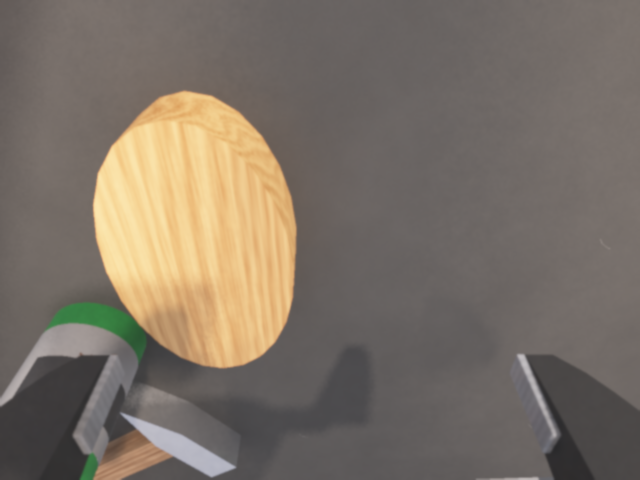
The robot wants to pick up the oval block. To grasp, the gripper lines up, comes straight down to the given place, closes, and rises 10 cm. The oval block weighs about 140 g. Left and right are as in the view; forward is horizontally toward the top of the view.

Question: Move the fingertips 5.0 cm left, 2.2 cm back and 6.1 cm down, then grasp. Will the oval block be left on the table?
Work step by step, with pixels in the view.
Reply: Open fingertips: (66, 276) and (324, 277)
Their height above the table: 3.3 cm
Way in: clear.
Between the pads: nothing. They close 0.4 cm short of it.
Answer: Yes.

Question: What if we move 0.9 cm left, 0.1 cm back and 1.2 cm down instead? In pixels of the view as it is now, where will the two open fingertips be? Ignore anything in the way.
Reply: (105, 331) and (465, 331)

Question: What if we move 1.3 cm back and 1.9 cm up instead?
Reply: (109, 458) and (525, 457)

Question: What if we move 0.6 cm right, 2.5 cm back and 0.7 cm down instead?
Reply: (169, 394) and (501, 394)
